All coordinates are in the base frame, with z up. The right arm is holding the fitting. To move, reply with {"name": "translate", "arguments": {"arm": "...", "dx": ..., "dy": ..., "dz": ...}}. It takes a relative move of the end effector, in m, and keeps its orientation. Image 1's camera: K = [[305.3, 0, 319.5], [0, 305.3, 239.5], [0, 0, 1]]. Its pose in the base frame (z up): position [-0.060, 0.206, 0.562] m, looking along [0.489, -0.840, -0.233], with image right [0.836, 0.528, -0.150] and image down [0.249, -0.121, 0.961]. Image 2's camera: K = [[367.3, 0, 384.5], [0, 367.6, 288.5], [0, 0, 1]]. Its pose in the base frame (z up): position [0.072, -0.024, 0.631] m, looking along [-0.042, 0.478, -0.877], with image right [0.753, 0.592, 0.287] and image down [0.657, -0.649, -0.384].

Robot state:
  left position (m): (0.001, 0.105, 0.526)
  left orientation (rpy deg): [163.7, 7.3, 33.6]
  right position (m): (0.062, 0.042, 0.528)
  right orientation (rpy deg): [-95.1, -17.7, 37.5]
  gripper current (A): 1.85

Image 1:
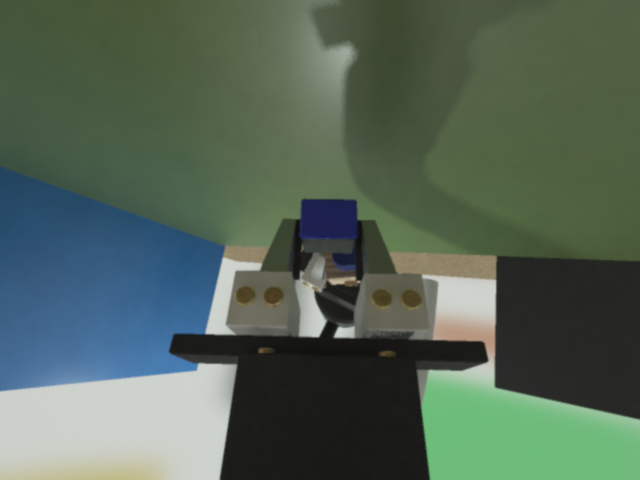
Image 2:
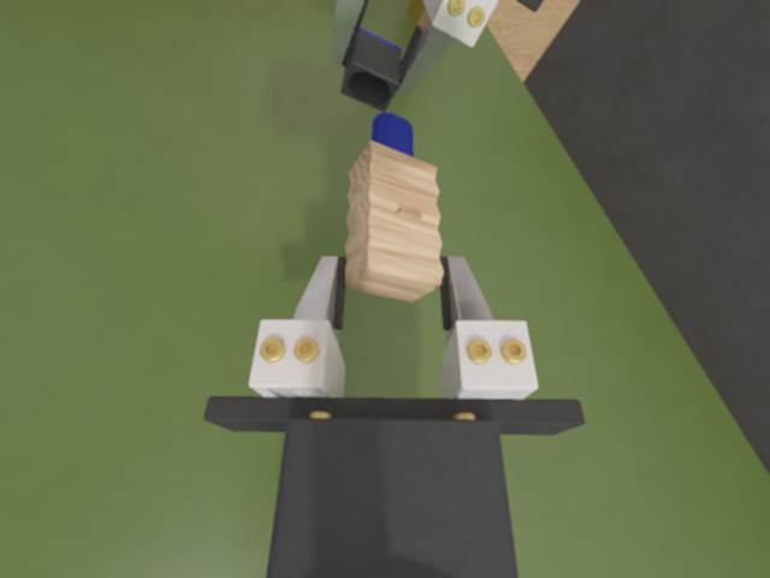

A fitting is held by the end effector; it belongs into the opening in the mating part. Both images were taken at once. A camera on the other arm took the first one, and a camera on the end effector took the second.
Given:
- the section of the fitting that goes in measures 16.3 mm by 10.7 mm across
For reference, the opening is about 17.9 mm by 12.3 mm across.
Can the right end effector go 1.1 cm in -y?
{"name": "translate", "arguments": {"arm": "right", "dx": 0.000, "dy": -0.011, "dz": 0.000}}
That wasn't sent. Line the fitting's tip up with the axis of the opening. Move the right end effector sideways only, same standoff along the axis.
{"name": "translate", "arguments": {"arm": "right", "dx": -0.009, "dy": -0.006, "dz": -0.002}}
